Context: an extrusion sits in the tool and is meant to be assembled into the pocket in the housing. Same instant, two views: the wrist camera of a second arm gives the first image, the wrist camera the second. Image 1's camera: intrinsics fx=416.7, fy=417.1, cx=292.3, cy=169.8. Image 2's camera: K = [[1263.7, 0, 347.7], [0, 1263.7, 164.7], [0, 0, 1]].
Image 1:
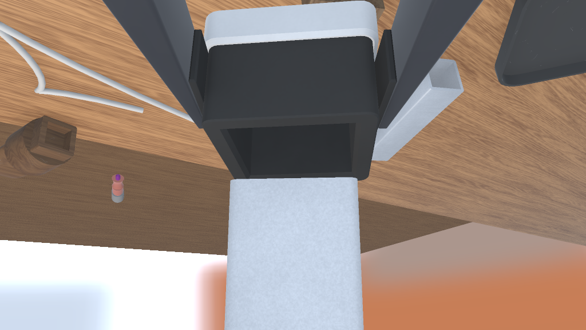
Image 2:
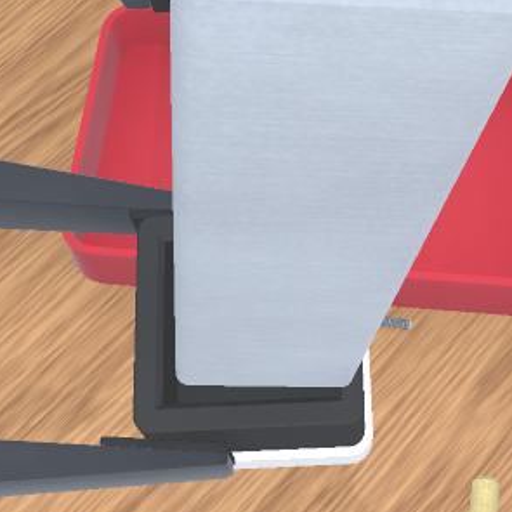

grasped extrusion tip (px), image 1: (296, 191)
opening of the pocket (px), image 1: (295, 155)
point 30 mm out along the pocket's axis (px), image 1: (296, 271)
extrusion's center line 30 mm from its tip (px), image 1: (296, 311)
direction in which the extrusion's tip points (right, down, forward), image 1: [0.00, -0.97, 0.26]
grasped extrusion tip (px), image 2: (265, 300)
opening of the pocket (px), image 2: (247, 315)
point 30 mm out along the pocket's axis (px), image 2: (230, 260)
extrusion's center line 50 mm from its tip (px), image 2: (288, 194)
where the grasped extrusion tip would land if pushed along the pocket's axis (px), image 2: (269, 315)
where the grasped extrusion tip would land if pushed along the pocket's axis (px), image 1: (296, 161)
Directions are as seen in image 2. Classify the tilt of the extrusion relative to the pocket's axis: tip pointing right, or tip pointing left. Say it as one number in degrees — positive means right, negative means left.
-7
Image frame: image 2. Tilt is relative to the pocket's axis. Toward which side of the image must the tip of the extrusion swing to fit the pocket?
Right
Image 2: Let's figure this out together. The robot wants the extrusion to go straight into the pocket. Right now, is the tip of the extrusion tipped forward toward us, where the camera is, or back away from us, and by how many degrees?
Back away from us, 2 degrees.
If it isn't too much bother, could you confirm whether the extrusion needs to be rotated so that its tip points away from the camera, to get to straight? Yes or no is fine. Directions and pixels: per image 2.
No
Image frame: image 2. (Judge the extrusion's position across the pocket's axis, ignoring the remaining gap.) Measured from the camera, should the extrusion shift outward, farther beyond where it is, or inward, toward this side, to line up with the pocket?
Outward
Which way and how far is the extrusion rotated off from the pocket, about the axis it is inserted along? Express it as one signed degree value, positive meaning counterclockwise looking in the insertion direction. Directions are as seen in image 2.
-2°
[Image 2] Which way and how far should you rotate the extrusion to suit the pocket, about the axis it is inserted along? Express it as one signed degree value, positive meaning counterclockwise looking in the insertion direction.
+2°
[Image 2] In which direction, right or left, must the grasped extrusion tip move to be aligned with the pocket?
left
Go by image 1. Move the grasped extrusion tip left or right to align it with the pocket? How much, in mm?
left, 0.2 mm
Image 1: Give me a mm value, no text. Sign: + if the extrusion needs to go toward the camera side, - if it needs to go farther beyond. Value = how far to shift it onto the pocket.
4.0
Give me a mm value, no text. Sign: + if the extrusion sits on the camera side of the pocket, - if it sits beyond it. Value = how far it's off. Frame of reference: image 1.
-4.0
